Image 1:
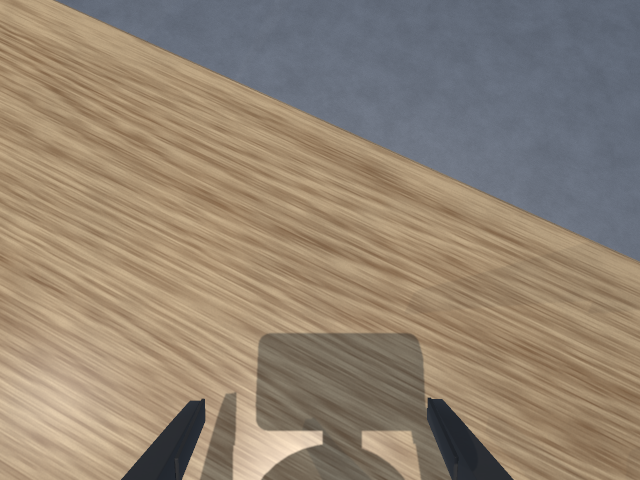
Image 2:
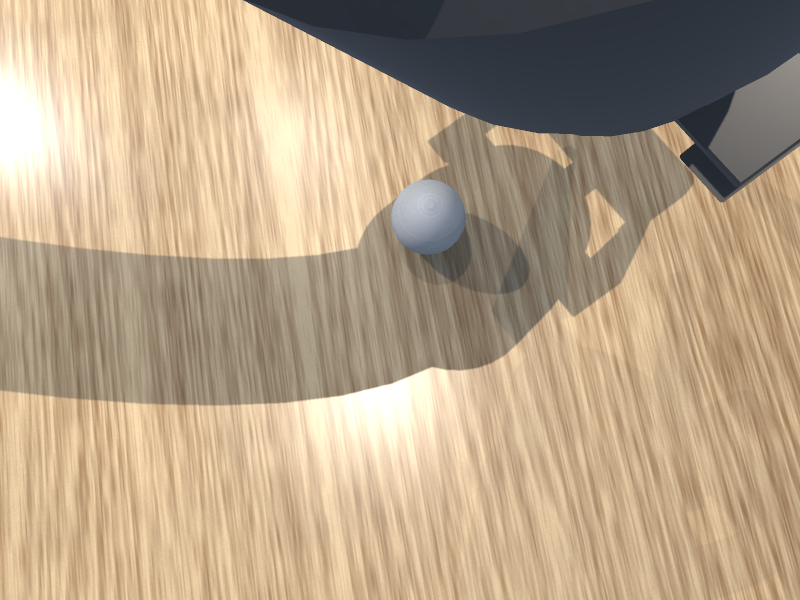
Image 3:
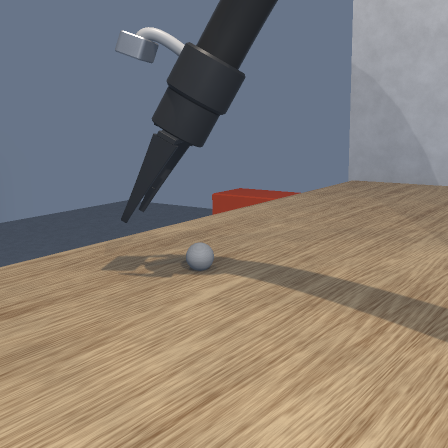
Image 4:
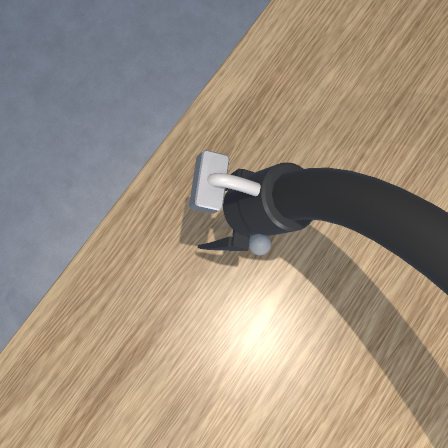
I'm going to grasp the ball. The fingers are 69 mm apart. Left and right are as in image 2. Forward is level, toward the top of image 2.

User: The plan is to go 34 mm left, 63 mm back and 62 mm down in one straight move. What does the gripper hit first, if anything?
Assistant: The ball
